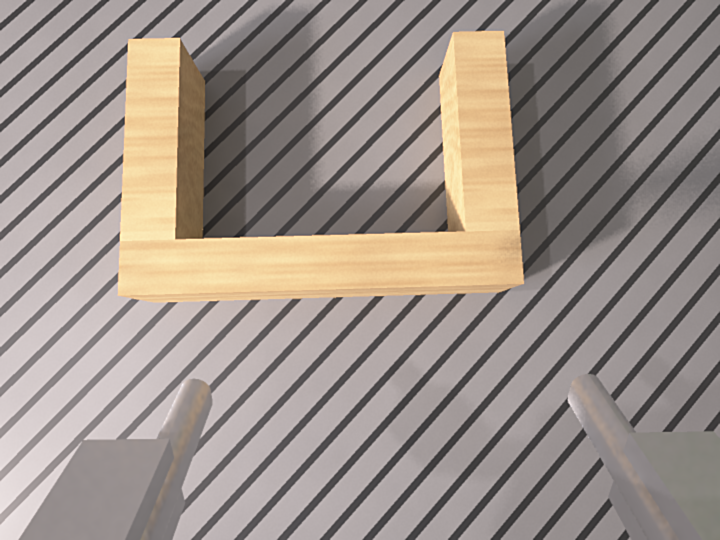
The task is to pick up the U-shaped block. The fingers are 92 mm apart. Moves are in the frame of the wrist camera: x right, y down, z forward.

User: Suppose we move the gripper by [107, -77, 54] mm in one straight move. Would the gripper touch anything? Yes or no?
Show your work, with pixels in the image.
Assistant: Path of the gripper's tip: [391, 391] to [672, 147]
Height above the table: 91 mm to 49 mm
Nothing is in the way.
Answer: No

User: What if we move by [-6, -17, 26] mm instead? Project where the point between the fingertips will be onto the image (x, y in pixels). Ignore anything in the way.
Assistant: [367, 316]

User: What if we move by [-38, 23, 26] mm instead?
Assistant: [263, 445]

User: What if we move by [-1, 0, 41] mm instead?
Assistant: [379, 361]

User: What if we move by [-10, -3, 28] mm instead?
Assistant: [353, 359]
